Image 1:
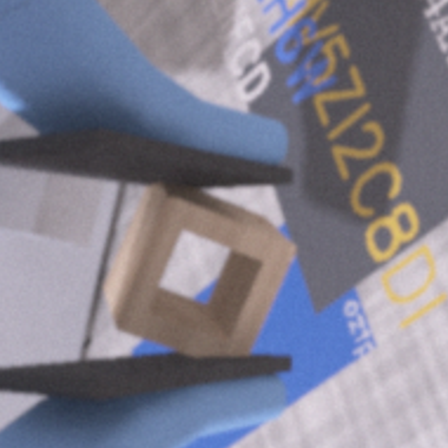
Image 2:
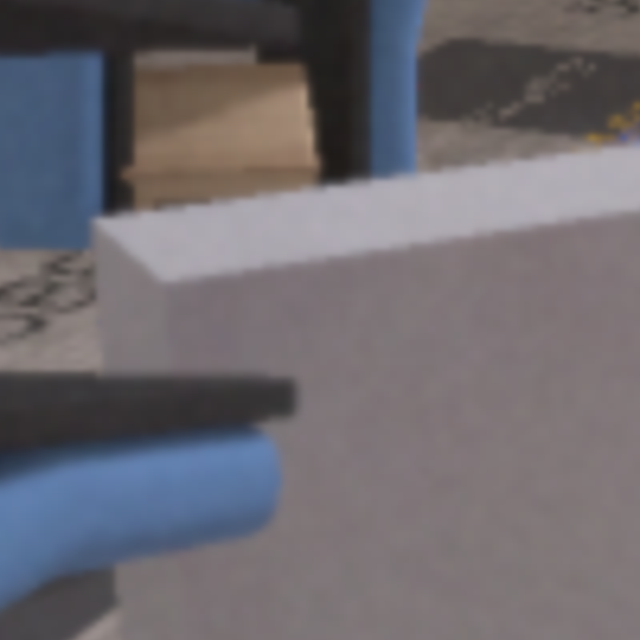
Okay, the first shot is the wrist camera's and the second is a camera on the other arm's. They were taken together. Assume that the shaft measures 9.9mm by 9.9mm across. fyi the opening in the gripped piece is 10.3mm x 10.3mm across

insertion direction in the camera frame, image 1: [-0.81, -0.13, 0.57]
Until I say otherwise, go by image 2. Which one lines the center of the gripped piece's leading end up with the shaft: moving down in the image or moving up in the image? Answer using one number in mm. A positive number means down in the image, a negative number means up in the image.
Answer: -4
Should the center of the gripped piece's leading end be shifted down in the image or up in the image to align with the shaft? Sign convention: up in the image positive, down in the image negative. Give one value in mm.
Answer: 4
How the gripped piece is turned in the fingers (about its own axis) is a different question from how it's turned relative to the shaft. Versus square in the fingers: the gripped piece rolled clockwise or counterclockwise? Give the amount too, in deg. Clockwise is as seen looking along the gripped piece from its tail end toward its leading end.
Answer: clockwise, 20.2 degrees
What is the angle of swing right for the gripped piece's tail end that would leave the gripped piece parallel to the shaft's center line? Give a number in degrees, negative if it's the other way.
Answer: -16.1
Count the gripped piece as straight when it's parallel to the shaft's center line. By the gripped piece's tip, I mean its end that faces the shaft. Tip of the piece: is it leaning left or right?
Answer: Left.
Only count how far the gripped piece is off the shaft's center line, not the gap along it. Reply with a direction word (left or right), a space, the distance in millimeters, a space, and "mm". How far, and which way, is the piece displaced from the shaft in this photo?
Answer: right 3 mm
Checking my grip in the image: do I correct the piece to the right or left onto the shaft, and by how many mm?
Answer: Left, 3 mm
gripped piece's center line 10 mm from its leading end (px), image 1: (199, 277)
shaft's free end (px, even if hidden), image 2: (277, 280)
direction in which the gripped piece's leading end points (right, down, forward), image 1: [-0.42, -0.30, 0.86]
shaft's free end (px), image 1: (69, 207)
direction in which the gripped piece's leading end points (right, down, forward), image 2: [0.20, 0.68, -0.71]
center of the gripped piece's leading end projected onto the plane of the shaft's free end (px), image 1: (88, 236)
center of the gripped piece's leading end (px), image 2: (217, 246)
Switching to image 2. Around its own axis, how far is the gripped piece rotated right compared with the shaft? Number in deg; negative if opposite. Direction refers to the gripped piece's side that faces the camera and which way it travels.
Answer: -3.2
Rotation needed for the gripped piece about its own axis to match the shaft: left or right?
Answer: right
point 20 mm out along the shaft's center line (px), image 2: (188, 211)
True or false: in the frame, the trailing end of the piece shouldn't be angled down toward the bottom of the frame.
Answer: False
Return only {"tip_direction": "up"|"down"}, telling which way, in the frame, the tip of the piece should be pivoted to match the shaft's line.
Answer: {"tip_direction": "up"}
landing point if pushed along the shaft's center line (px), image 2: (319, 327)
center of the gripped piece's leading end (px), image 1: (185, 253)
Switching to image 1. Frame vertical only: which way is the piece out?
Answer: Toward the bottom
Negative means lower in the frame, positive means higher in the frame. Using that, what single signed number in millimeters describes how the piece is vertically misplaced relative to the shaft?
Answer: -4 mm
